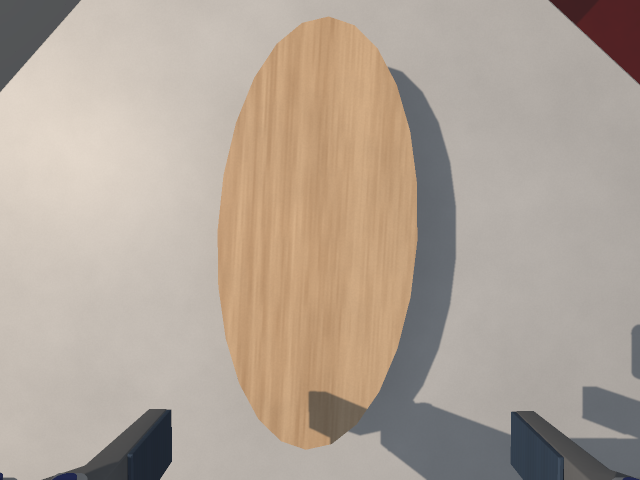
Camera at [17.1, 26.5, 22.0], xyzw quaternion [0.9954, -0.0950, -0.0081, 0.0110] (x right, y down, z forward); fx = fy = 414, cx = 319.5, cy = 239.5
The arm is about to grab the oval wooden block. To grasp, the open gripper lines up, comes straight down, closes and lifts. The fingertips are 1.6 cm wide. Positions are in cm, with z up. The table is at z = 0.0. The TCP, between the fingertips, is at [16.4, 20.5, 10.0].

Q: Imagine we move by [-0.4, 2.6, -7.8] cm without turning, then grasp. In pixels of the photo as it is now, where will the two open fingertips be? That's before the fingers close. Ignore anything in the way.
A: [214, 304] and [420, 304]

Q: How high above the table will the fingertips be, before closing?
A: 2.1 cm

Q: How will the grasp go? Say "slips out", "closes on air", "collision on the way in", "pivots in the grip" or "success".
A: success

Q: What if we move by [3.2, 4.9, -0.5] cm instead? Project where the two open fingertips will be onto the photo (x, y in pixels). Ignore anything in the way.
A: [248, 251] and [577, 251]
